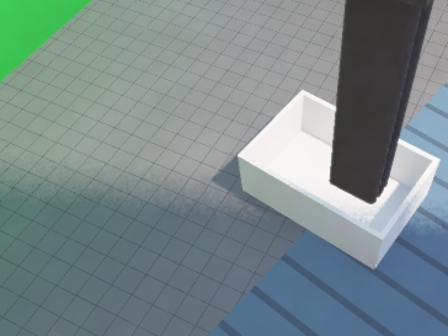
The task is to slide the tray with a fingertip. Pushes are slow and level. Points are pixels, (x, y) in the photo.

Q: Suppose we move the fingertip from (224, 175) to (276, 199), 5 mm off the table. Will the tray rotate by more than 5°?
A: Yes
